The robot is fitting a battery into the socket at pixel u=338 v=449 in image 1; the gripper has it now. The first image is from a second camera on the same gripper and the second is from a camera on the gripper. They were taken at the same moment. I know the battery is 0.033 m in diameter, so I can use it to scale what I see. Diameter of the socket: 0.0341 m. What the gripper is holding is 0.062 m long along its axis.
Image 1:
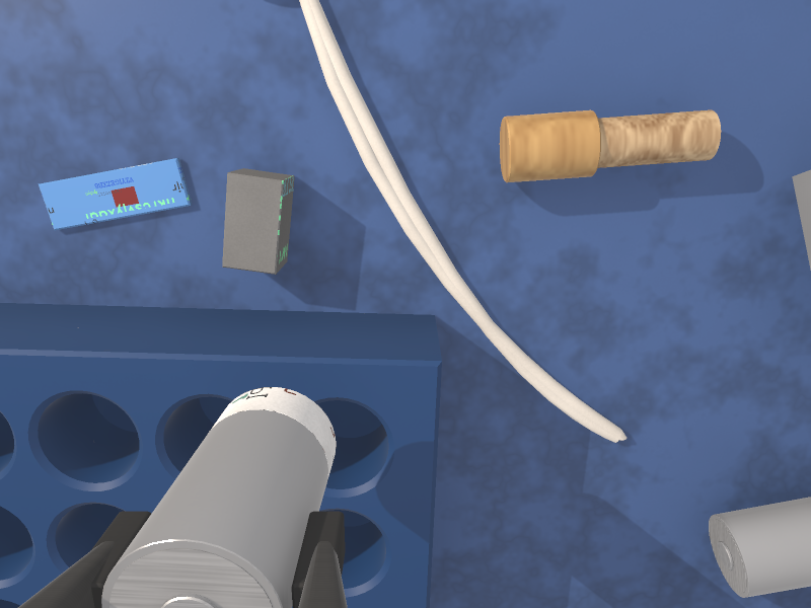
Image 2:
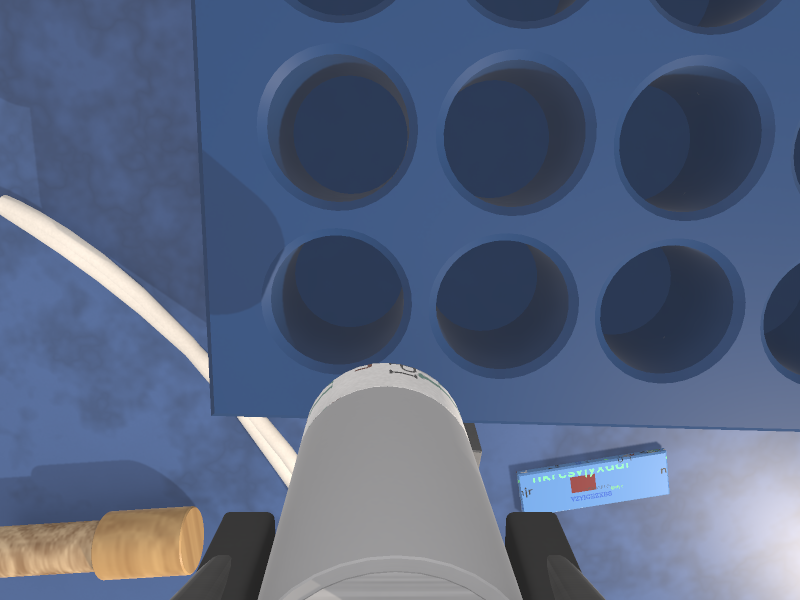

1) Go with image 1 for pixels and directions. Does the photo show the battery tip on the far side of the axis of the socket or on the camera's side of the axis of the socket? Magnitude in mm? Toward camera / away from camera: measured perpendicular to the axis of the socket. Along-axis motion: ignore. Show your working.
Image 1: tip at (276, 440), socket at (338, 449)
Image 2: tip at (384, 437), socket at (336, 303)
Let g be the gap along the axis, d the offset away from image 1's camera, and s the offset to the right in image 1
s ≈ -18.4 mm
In image 1 it looks 1.0 mm out along the axis: 0.51 g + 0.85 d + 0.07 s = 1.0
In image 2 it looks 21.6 mm out along the axis: 0.26 g - 0.96 d + 0.12 s = 21.6
Solving: g = 31.6 mm, d = -16.2 mm
So: camera's side, 16.2 mm
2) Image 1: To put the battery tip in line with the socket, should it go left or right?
right
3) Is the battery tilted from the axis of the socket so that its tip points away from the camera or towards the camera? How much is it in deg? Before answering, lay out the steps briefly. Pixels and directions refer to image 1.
Tip at (276, 440)
50 mm back along its center line: (213, 573)
If it were straight, that would be at (223, 571)
The difference has a component of 4.7 px away from the camera
At about 4.2 px/mm, that's 4.7 / 4.2 = 1.1 mm
Its tail end leans asin(1.1 / 50) = 1° that way, so its tip points towards the camera
So: towards, 1°
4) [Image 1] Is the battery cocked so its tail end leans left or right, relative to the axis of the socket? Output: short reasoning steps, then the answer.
Tip at (276, 440)
50 mm back along its center line: (213, 573)
If it were straight, that would be at (223, 571)
The difference has a component of 8.7 px left
At about 5.19 px/mm, that's 8.7 / 5.19 = 1.7 mm
Its tail end leans asin(1.7 / 50) = 2° that way, so its tip points right
So: left
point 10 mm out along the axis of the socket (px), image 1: (334, 465)
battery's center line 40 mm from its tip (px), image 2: (388, 563)
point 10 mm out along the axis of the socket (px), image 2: (332, 313)
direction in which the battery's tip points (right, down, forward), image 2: [-0.04, -0.22, 0.97]
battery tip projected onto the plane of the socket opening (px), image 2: (387, 381)
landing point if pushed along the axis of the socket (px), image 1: (296, 391)
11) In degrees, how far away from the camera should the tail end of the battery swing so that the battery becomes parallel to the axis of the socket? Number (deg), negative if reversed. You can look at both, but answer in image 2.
1
